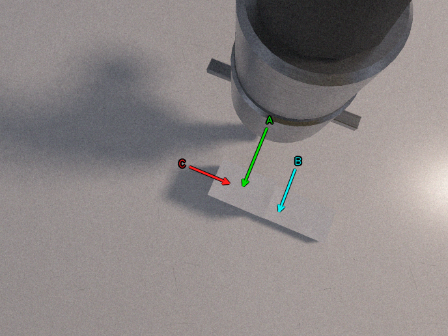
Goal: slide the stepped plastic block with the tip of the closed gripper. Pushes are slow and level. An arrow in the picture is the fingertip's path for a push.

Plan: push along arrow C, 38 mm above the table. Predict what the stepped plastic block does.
It slides along with almost no turn.
